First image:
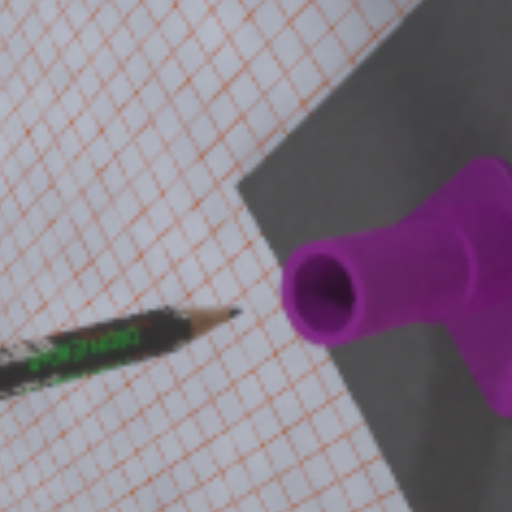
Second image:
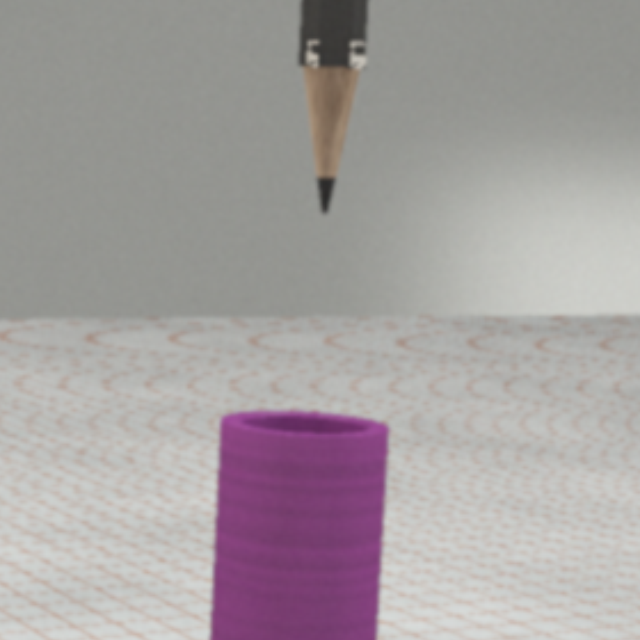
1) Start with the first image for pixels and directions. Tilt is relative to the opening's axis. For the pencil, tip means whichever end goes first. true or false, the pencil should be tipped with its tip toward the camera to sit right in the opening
true

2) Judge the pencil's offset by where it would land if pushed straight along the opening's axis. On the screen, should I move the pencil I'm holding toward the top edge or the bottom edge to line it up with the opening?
bottom

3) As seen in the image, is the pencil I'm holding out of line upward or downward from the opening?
upward

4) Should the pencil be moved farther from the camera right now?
Yes
